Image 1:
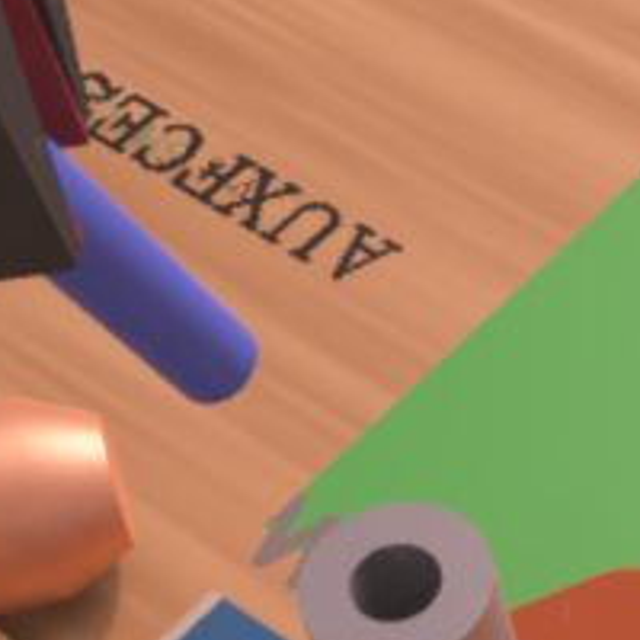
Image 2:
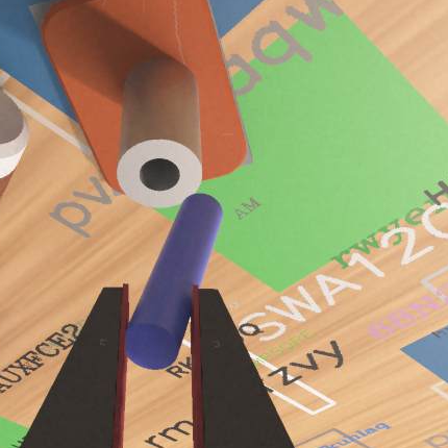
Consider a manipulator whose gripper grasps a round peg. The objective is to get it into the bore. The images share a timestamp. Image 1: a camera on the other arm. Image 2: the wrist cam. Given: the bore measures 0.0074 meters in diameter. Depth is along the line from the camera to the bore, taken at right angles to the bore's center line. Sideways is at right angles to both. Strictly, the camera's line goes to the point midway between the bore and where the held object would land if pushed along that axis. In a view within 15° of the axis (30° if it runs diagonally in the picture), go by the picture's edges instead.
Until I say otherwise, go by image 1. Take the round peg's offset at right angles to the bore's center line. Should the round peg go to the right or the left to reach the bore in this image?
The right

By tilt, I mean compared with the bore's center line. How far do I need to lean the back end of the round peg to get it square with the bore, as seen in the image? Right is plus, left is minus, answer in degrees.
15°

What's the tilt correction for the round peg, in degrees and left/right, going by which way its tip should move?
15° left

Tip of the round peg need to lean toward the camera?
Yes

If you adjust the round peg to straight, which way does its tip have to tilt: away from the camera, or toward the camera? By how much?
Toward the camera, 9 degrees

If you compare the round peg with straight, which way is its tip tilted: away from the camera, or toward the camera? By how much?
Away from the camera, 9 degrees

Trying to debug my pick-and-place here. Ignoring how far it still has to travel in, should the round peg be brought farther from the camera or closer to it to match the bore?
Closer

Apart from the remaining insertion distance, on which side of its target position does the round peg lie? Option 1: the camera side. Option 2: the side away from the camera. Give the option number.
2
